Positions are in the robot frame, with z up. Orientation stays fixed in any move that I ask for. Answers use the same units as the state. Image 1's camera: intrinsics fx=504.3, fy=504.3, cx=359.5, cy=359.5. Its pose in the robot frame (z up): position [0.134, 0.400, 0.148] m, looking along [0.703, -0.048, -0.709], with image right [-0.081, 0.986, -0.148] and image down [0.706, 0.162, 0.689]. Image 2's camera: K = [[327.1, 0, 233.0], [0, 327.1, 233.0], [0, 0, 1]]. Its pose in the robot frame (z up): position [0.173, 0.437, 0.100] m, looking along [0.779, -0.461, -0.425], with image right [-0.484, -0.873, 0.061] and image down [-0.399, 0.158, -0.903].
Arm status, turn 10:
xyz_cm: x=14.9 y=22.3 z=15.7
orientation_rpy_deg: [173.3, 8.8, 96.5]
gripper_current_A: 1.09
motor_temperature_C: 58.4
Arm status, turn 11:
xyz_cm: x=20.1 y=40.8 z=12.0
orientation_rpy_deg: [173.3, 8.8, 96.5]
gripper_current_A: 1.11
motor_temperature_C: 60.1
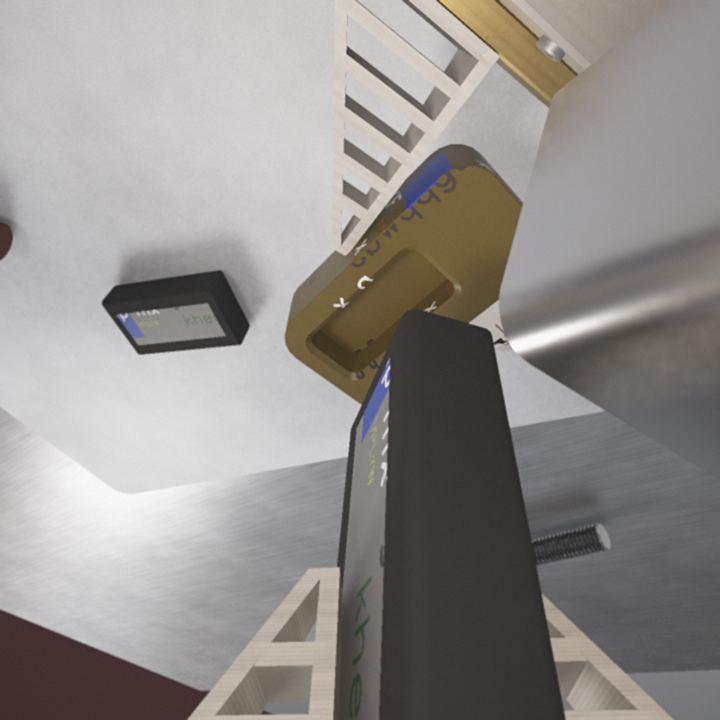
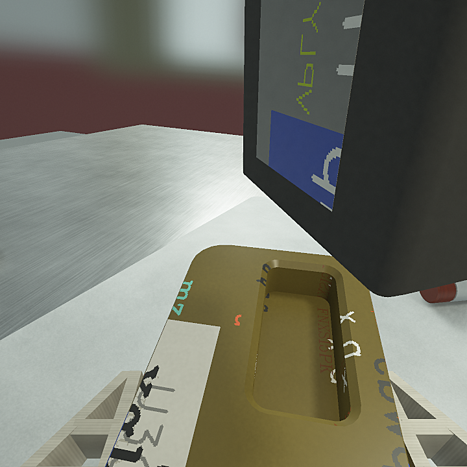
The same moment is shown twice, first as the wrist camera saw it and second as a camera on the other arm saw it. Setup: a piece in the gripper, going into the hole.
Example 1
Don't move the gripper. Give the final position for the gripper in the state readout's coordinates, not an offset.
x=20.1 y=40.8 z=12.0
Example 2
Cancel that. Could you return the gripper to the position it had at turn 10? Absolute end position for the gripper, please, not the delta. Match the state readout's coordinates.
x=14.9 y=22.3 z=15.7
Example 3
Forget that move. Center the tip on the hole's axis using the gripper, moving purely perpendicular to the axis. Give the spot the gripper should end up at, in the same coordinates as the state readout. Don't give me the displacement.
x=20.7 y=40.4 z=12.1
